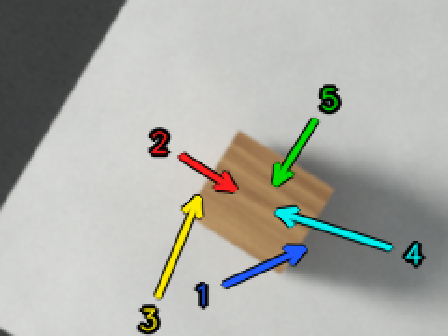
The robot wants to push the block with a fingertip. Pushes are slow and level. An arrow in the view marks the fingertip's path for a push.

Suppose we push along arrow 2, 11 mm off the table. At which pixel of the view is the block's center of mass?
[260, 204]

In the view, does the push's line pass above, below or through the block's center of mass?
Through it

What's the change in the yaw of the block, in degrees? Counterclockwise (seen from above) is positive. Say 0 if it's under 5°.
0
